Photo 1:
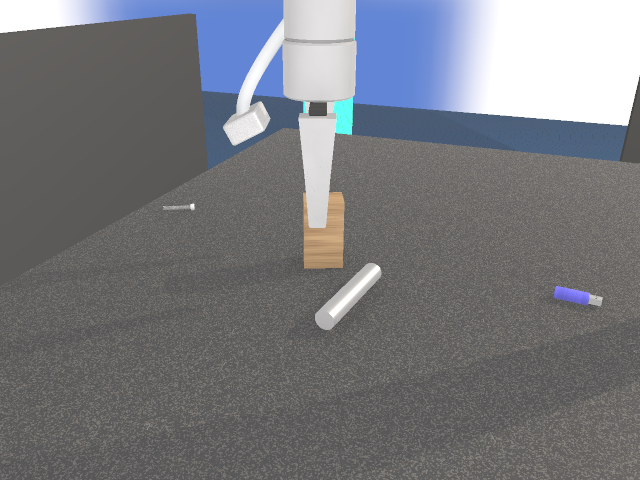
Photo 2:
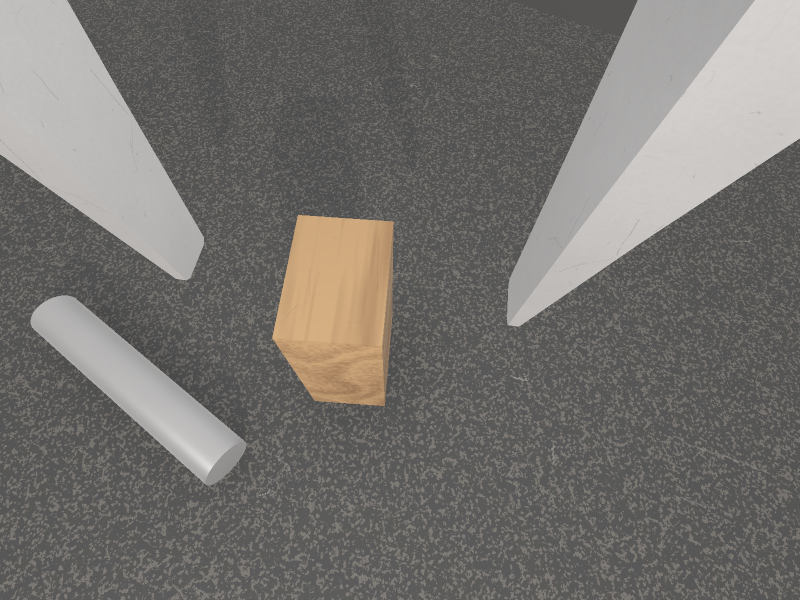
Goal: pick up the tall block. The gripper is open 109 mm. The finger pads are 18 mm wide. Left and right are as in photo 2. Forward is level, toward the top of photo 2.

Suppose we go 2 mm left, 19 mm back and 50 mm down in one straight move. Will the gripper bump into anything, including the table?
No
